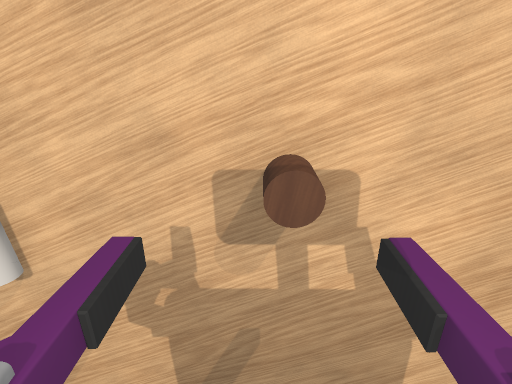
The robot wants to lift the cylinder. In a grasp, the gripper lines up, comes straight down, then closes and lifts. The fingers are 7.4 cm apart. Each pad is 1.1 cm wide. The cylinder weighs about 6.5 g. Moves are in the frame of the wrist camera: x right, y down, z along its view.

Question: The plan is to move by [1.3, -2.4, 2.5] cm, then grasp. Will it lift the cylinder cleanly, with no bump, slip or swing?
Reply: Yes.
